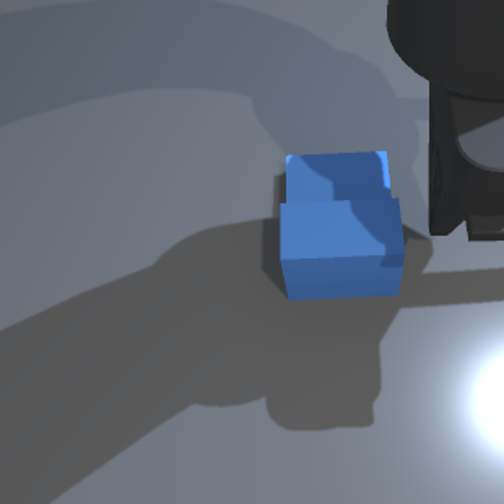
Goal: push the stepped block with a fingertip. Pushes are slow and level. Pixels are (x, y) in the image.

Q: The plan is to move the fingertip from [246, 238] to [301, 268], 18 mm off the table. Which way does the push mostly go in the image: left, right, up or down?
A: right

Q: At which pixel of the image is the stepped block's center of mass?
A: [340, 229]

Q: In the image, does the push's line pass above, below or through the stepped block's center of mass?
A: Below it

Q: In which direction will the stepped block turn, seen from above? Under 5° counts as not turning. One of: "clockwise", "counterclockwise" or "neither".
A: counterclockwise
